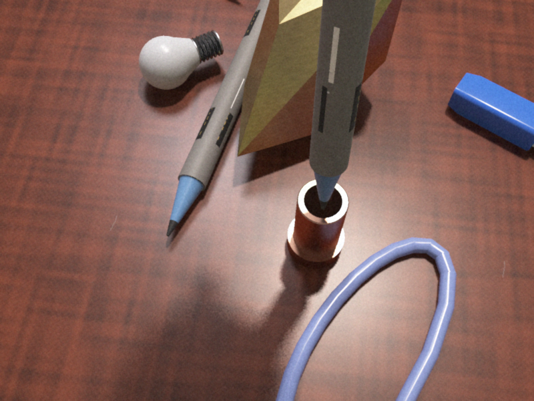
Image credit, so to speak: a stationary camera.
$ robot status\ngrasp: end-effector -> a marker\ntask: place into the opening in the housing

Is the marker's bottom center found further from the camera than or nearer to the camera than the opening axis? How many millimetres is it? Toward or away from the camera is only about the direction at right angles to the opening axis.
nearer, 3.6 mm
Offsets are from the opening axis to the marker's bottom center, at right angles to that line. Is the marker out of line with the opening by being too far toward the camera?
Yes
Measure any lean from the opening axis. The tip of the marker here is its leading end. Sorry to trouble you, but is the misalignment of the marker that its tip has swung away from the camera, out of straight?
No
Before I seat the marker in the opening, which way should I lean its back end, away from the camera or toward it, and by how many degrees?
Toward the camera, by 7 degrees.
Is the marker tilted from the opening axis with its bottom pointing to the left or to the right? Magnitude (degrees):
right, 3°
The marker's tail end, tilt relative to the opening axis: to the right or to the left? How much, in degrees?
left, 3°
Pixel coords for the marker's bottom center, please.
(322, 208)
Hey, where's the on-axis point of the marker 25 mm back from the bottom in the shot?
(328, 161)
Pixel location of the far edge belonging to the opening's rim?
(326, 184)
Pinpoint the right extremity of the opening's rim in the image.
(342, 204)
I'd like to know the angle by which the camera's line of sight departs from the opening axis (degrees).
29°
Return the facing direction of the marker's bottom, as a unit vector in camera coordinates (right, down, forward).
[0.01, 0.58, 0.82]
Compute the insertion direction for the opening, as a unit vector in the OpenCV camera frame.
[-0.01, 0.46, 0.89]
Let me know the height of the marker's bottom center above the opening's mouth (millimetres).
1.3 mm
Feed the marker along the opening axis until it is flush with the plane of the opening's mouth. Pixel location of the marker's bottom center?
(322, 209)
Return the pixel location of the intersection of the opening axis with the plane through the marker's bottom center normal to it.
(323, 198)
